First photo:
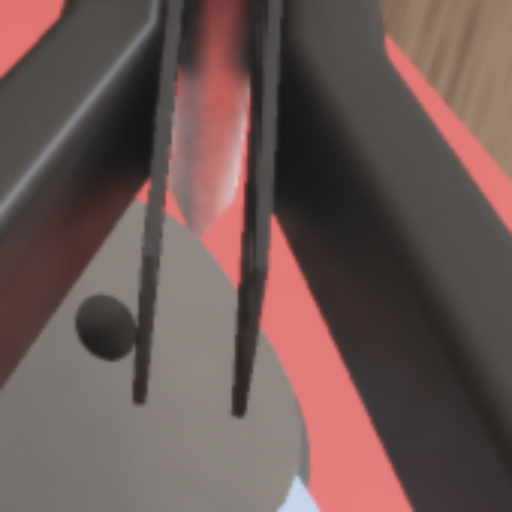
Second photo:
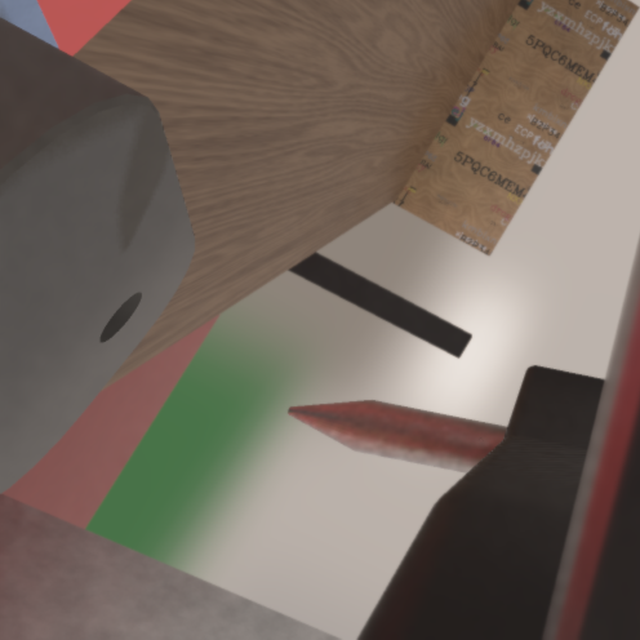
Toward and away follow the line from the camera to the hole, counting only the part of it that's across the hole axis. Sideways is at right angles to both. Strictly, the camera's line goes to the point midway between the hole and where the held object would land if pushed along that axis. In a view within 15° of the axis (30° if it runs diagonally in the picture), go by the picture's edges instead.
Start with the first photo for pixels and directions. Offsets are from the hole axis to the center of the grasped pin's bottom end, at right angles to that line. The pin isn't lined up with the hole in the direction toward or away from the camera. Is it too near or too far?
Too near
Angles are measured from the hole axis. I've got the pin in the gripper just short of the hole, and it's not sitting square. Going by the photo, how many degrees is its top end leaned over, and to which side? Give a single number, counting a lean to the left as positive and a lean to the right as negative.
16°
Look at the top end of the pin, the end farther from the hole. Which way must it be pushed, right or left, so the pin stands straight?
Right
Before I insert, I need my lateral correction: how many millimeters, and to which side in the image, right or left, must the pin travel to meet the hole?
1.0 mm, left
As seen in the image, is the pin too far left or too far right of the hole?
Too far right
